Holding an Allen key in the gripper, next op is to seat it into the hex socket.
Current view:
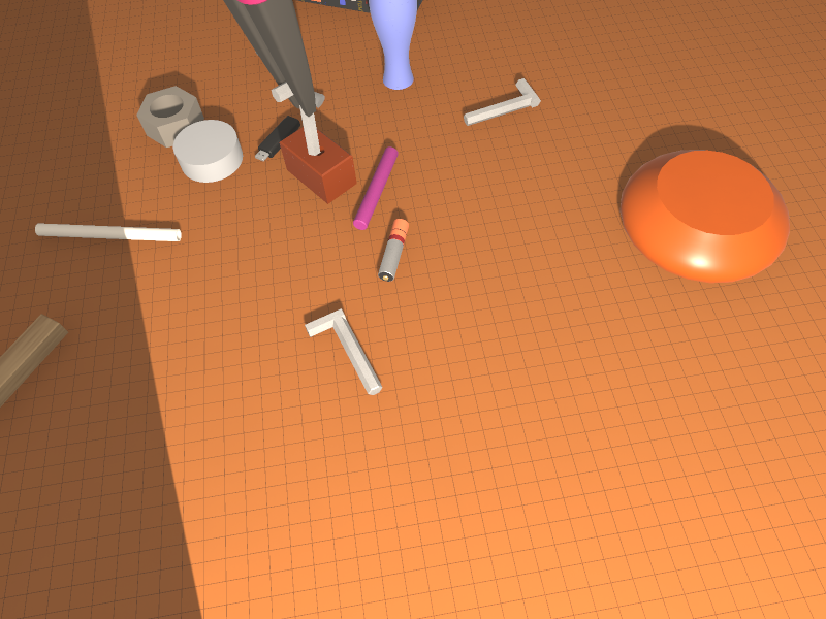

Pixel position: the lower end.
(314, 151)
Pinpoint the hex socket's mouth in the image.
(318, 150)
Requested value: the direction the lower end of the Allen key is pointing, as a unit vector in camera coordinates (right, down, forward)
[0.01, 0.57, 0.82]
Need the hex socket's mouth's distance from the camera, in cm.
46.3 cm
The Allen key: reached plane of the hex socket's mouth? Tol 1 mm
Yes
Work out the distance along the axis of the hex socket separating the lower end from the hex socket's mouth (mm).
0.4 mm
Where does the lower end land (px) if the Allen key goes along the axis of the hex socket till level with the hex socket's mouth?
(314, 152)
